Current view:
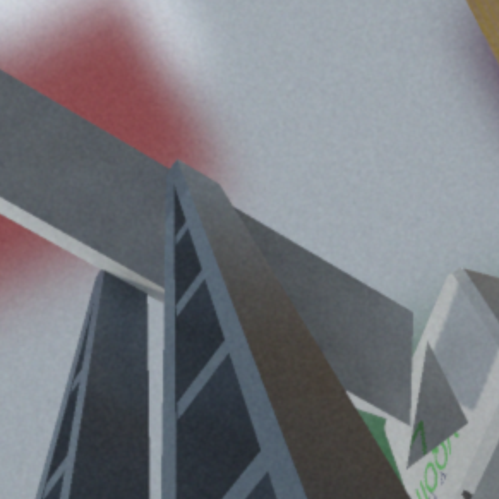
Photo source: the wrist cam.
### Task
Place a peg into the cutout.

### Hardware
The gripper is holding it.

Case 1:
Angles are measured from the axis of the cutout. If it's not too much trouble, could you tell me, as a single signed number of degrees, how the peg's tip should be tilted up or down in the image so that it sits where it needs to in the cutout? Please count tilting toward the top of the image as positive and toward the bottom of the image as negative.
+13°

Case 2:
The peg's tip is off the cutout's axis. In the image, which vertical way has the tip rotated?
Down

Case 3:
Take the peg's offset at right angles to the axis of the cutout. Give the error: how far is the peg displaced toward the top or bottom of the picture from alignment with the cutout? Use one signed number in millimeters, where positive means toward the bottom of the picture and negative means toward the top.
-3.1 mm

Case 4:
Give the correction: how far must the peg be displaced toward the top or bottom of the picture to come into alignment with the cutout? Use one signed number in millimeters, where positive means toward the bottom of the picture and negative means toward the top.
+3.1 mm

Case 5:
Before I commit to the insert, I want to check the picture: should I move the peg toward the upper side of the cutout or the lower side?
Move it toward the lower side in the picture.

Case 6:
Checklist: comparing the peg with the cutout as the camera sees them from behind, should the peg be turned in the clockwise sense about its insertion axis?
No

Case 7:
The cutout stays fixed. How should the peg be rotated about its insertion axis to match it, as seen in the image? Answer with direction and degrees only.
counterclockwise 28 degrees

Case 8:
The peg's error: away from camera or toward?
Toward the camera.

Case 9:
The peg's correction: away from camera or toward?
Away from the camera.

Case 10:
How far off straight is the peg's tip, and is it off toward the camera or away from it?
10°, away from the camera

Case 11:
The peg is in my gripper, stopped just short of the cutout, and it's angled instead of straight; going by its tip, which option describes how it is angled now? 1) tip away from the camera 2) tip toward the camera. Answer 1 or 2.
1
